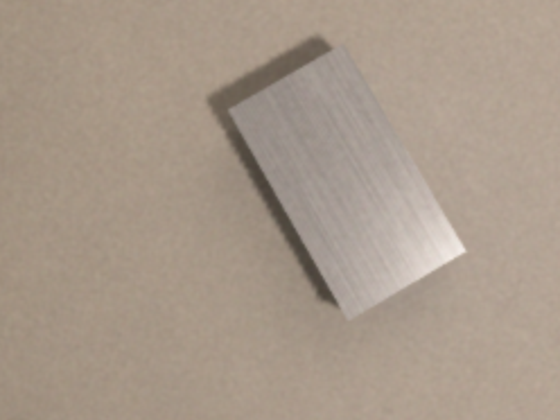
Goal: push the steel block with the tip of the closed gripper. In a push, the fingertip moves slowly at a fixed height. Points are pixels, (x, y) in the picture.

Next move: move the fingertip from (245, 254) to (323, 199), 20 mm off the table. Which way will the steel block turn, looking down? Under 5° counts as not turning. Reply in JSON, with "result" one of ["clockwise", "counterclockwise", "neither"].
{"result": "neither"}
